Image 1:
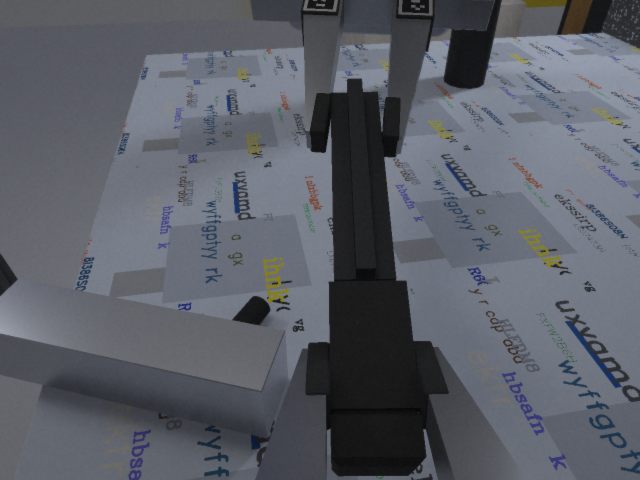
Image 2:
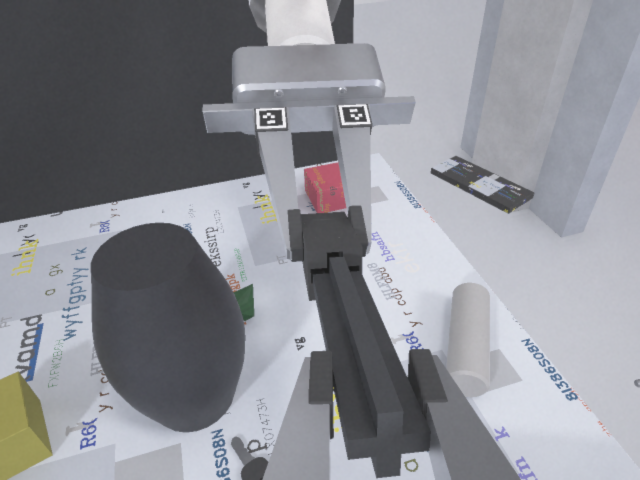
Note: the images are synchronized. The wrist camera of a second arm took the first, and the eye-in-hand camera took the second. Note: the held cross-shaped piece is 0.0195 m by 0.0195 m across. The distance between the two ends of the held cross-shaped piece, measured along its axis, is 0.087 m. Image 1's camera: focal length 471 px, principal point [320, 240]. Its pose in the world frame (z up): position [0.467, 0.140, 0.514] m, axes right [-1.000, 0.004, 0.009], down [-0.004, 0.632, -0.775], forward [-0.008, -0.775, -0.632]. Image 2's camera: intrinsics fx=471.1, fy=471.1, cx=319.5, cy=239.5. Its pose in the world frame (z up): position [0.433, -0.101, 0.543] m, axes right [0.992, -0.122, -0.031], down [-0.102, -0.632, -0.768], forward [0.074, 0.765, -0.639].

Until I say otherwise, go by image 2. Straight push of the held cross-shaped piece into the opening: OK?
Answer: Yes. It's lined up and straight, so slide it straight in.
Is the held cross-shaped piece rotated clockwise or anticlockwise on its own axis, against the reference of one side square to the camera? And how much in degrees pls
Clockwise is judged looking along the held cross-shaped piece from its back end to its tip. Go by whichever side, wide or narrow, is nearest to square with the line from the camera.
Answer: Clockwise, 15 degrees
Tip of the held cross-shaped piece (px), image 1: [364, 283]
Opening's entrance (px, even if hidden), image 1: [365, 297]
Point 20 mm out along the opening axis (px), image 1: [362, 243]
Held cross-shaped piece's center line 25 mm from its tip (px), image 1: [360, 219]
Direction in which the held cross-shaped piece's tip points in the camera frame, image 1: [0.00, 0.84, -0.54]
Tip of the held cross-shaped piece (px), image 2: [337, 279]
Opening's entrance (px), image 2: [335, 274]
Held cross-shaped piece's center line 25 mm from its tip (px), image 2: [346, 310]
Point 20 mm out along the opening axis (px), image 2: [342, 297]
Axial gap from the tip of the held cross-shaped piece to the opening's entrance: 5 mm
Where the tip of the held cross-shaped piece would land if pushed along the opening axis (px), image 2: [335, 274]
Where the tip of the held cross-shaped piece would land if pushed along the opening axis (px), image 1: [365, 297]
